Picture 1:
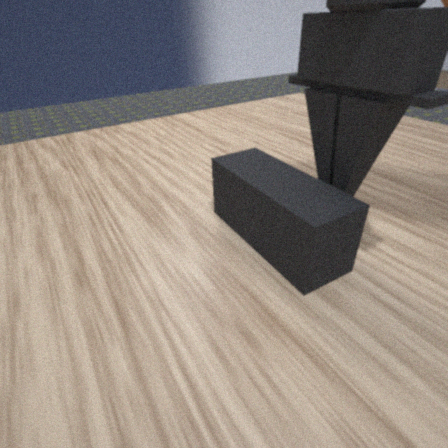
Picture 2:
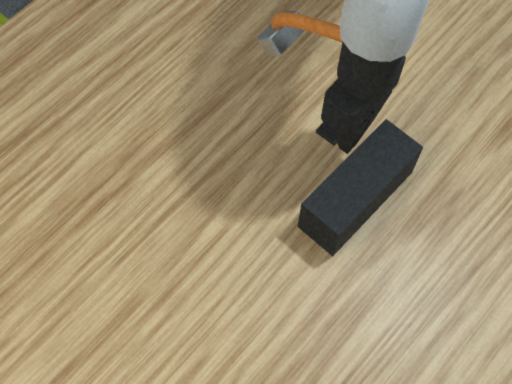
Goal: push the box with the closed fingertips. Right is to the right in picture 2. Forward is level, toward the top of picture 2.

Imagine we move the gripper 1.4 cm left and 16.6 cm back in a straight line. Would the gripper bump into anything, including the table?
Yes.
